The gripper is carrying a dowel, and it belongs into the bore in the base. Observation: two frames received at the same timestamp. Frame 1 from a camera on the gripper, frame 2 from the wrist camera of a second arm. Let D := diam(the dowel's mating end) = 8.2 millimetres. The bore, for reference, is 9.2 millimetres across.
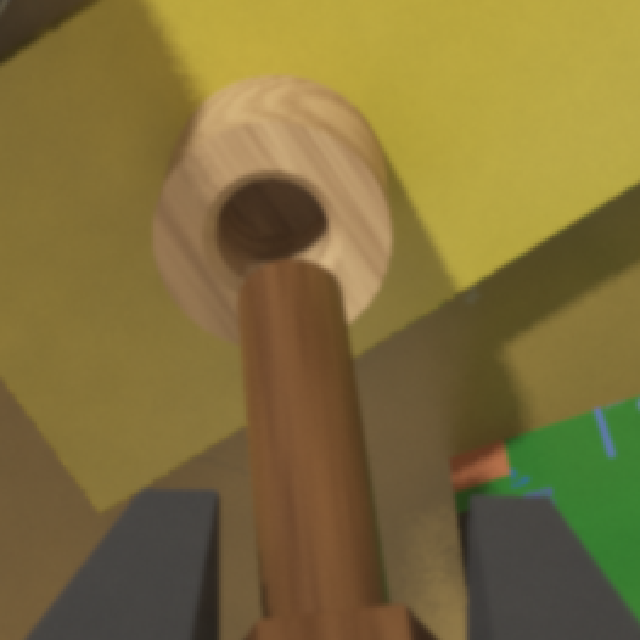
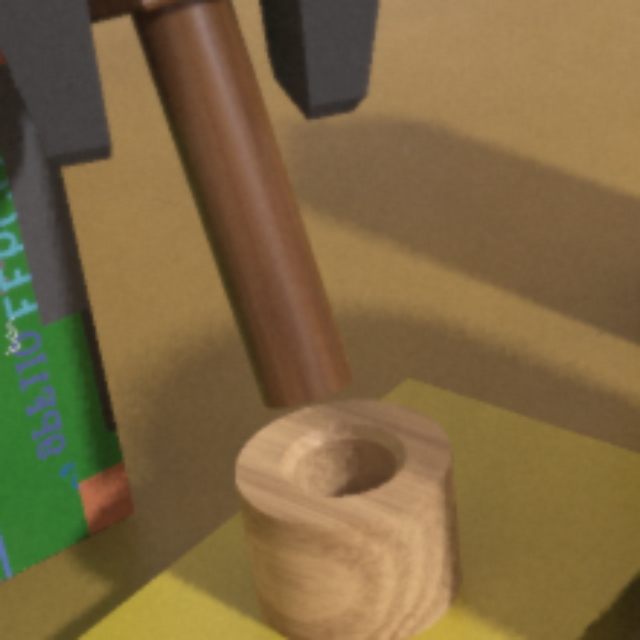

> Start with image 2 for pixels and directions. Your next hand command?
Tilt the dowel's tail end 10 degrees right and 18 degrees closer to the camera, pivoting on its leading end. Move the dowel 2.2 mm right and 2.4 mm closer to the camera. Then slide it straight in.
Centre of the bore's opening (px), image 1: [272, 237]
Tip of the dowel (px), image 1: [290, 300]
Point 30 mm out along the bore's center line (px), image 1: [255, 399]
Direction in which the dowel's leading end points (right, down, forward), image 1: [-0.09, -0.50, 0.86]
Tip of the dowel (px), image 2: [308, 390]
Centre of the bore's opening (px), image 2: [343, 459]
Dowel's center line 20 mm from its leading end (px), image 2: [236, 173]
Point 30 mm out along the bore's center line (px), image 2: [304, 153]
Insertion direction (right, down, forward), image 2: [0.02, 0.84, 0.54]
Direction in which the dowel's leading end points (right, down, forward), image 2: [0.26, 0.92, 0.29]
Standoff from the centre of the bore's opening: 6.2 mm
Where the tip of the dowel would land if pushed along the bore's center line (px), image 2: [316, 447]
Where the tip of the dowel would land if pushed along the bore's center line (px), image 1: [292, 271]
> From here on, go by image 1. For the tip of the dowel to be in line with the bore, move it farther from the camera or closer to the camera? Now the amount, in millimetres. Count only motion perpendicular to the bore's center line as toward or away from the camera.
2.7 mm closer
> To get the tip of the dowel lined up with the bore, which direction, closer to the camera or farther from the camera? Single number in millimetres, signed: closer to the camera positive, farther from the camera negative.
2.7
